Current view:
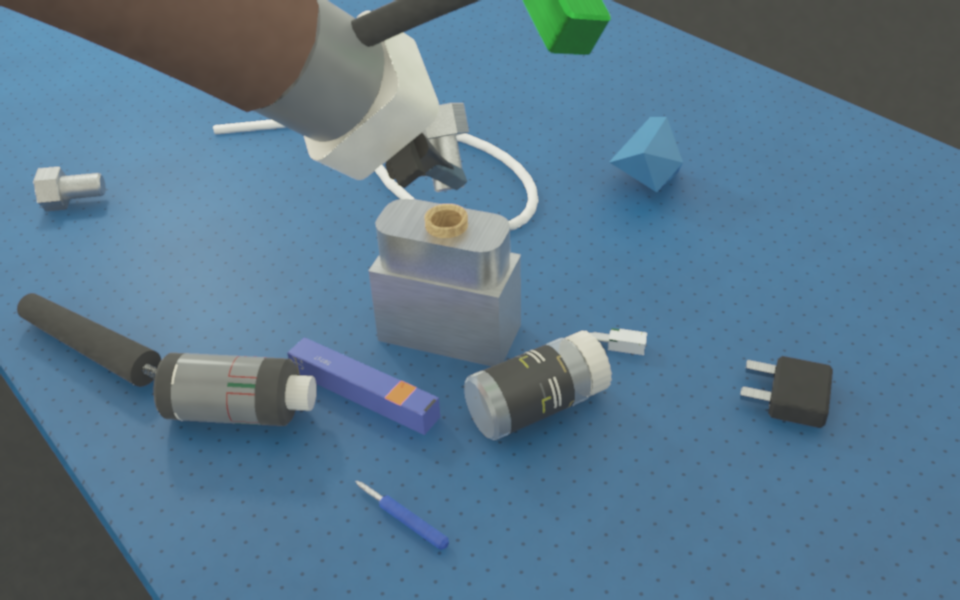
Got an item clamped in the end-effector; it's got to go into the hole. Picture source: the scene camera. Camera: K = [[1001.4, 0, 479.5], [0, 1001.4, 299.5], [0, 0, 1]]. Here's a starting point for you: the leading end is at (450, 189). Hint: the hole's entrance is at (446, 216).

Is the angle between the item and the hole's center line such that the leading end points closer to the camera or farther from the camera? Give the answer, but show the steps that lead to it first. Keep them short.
If it were straight, the item would be seen about 56° from end-on
It's seen about 90° from end-on
Its top leans 90 - 56 = 34° farther from the camera, so its leading end points closer to the camera
=> closer

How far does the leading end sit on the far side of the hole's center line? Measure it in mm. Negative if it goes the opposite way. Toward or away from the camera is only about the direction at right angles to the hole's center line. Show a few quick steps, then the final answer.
Leading end at (450, 189), hole at (446, 216)
Gap along the axis ≈ 24.5 mm
Pushed straight in, it lands at (452, 227)
Its miss has a component of 11.0 px closer to the camera
Scale that way ≈ 1.08 px/mm
Offset = 11.0 / 1.08 = 10.2 mm
=> -10.2

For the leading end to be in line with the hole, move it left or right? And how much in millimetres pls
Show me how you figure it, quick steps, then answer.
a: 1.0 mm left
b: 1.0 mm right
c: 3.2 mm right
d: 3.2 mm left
Leading end at (450, 189), hole at (446, 216)
Gap along the axis ≈ 24.5 mm
Pushed straight in, it lands at (452, 227)
Its miss has a component of 5.9 px right
Scale that way ≈ 1.83 px/mm
Offset = 5.9 / 1.83 = 3.2 mm
=> d

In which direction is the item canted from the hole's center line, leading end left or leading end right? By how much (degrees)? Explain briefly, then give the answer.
Leading end at (450, 189)
30 mm back along its center line: (439, 133)
If it were straight, that would be at (447, 140)
The difference has a component of 7.4 px left
At about 1.94 px/mm, that's 7.4 / 1.94 = 3.8 mm
Its top leans asin(3.8 / 30) = 7° that way, so its leading end points right
=> 7° right

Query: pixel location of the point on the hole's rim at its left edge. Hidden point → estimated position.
(430, 217)

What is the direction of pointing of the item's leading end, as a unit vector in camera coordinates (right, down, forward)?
[0.19, 0.98, 0.12]

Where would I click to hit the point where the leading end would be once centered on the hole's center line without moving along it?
(443, 179)
